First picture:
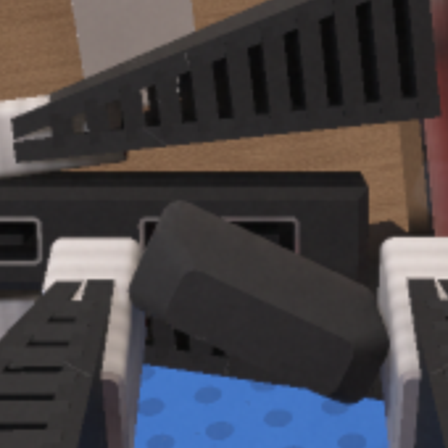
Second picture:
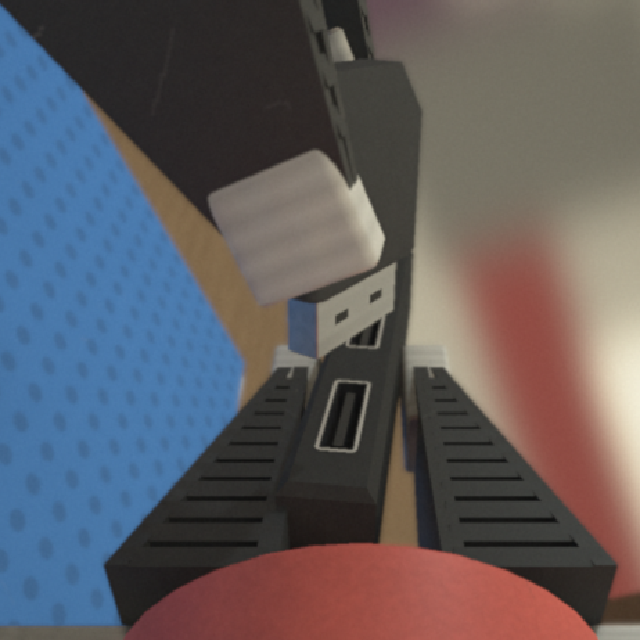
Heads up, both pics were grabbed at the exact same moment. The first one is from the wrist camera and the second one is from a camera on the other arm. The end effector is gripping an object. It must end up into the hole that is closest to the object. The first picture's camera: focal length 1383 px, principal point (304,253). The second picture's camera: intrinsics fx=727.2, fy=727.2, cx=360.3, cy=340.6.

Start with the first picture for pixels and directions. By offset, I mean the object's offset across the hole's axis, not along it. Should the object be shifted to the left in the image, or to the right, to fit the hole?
It should be shifted to the left.
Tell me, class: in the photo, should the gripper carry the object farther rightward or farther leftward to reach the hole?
It should carry it farther leftward.
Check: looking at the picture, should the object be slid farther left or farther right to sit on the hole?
Farther left
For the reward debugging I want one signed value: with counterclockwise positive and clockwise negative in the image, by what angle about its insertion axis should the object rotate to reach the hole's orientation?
26°
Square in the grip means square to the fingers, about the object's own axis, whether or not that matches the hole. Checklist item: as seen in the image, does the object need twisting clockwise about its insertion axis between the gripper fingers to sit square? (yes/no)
No
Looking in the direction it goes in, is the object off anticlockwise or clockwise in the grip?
clockwise
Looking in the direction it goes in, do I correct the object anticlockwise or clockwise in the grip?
anticlockwise
